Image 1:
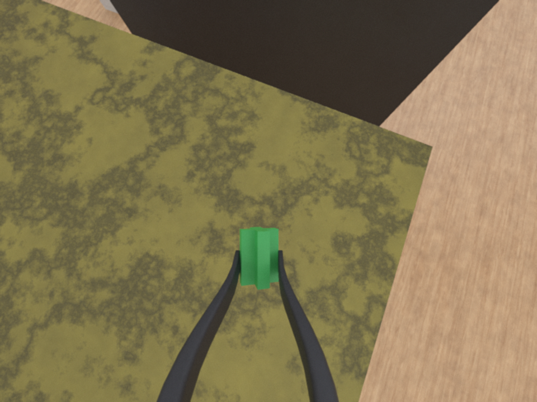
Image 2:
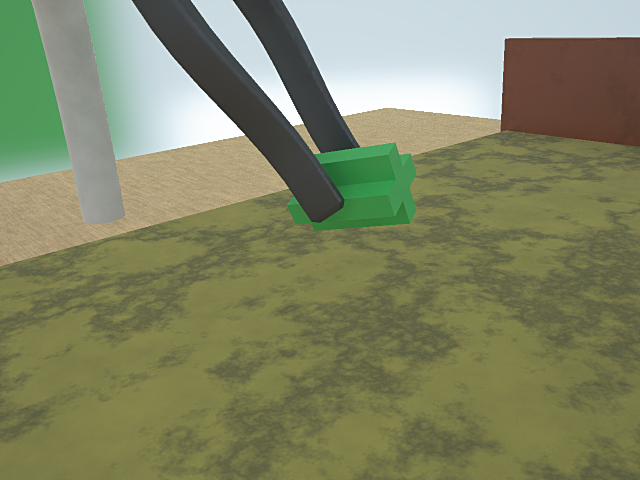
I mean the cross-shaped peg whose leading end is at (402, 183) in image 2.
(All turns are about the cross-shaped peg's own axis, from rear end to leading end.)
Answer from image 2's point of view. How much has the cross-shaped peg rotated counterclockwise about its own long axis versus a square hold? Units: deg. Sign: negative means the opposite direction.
16

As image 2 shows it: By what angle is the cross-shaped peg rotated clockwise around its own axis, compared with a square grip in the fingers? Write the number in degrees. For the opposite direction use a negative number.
-16
